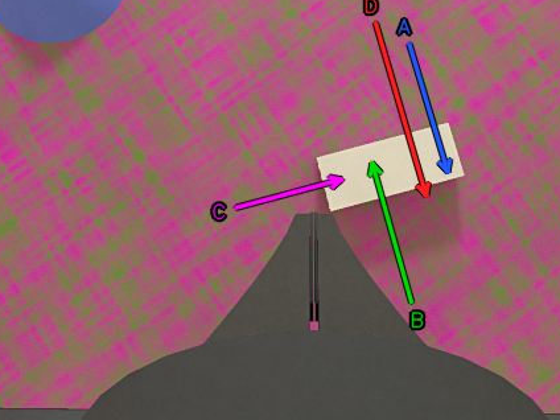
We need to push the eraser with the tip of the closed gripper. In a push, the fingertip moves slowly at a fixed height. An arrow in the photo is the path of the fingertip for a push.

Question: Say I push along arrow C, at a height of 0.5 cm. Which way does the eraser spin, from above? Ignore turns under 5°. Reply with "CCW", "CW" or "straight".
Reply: straight
